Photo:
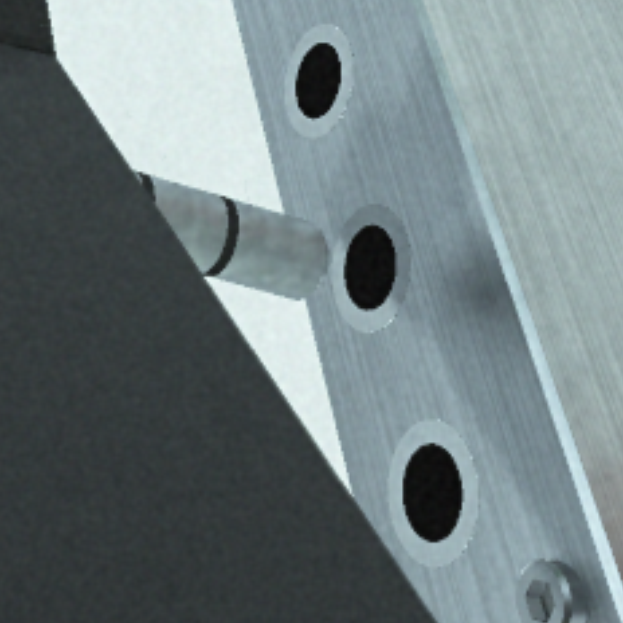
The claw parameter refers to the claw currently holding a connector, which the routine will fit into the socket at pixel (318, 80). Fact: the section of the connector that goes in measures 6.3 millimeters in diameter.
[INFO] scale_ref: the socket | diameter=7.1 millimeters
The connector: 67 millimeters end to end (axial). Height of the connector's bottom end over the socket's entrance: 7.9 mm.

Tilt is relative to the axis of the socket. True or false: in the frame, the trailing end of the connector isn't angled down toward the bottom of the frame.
True
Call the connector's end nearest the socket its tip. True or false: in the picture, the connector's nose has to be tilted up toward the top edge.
True
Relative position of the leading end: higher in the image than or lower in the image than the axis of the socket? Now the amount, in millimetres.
15.3 mm lower
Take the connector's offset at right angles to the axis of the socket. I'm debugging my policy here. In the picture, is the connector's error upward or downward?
Downward
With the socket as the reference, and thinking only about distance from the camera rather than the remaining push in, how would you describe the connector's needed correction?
Further from the camera
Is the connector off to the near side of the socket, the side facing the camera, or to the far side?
near
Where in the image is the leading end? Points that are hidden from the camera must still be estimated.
(313,263)
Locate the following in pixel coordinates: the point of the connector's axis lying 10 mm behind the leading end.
(206,233)
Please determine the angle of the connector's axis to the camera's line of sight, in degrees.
58
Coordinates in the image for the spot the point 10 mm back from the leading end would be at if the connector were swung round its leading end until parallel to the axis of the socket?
(206,244)
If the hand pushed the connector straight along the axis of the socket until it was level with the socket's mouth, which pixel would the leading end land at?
(393,278)
